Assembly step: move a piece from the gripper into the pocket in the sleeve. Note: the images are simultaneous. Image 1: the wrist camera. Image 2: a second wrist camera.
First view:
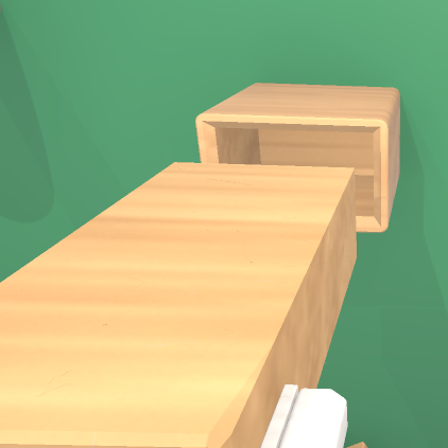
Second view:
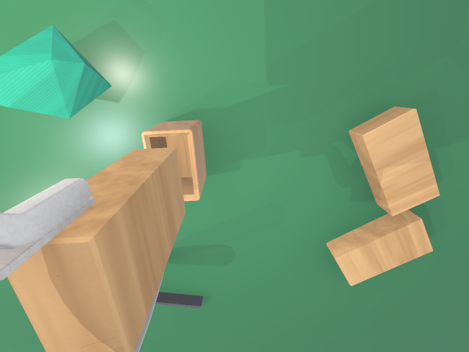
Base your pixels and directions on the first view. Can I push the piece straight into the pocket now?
Yes. It's lined up and straight, so push it straight in.
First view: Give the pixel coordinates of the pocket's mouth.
(294, 176)
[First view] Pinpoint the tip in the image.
(269, 209)
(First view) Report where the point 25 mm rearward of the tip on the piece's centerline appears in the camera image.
(225, 269)
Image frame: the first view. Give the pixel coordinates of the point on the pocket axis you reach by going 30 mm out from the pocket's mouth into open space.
(255, 228)
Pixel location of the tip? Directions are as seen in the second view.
(162, 182)
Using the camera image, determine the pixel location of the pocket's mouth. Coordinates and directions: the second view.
(172, 168)
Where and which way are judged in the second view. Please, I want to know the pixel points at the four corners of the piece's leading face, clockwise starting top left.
(137, 150), (175, 148), (184, 210), (149, 212)
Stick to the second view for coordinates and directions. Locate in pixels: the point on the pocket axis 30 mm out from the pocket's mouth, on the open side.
(156, 189)
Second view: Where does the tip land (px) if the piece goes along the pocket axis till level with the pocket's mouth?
(172, 168)
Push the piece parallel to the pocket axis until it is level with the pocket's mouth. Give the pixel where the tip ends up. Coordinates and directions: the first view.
(294, 176)
